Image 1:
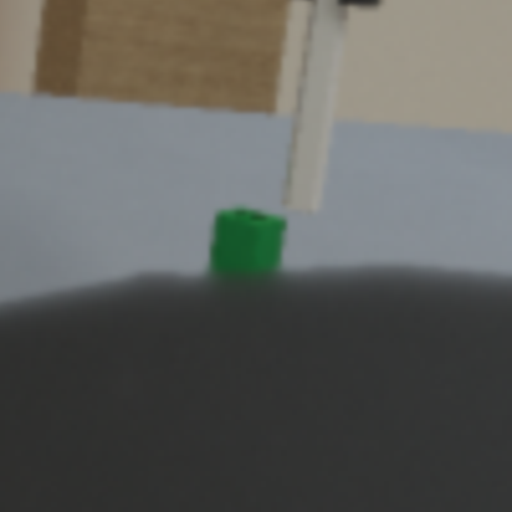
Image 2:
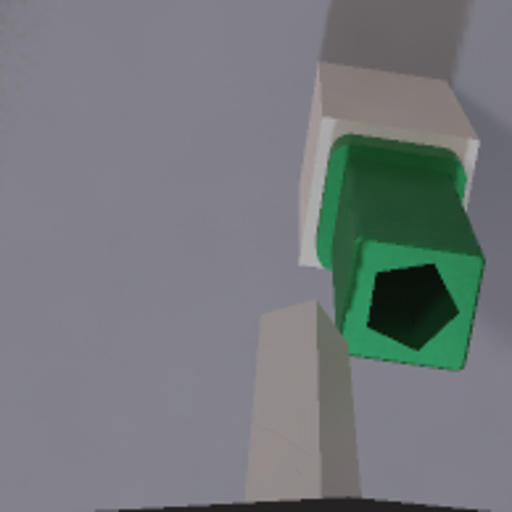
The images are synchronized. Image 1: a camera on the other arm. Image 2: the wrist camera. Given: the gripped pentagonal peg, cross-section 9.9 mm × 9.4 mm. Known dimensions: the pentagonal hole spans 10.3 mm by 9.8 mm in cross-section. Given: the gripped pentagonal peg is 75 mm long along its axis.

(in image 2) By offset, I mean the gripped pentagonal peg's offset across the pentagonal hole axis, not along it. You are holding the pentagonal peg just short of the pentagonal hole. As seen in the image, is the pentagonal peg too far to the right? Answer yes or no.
No
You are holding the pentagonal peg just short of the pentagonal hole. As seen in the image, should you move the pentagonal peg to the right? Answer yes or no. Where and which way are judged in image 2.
Yes
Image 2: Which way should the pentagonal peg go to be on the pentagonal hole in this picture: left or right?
right
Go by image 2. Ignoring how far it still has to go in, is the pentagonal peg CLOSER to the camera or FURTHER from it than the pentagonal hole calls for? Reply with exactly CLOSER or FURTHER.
FURTHER
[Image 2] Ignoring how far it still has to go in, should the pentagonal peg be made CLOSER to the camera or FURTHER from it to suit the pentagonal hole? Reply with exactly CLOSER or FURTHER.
CLOSER
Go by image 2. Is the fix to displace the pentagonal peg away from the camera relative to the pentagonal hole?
No
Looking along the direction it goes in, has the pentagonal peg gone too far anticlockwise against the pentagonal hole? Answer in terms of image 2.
Yes
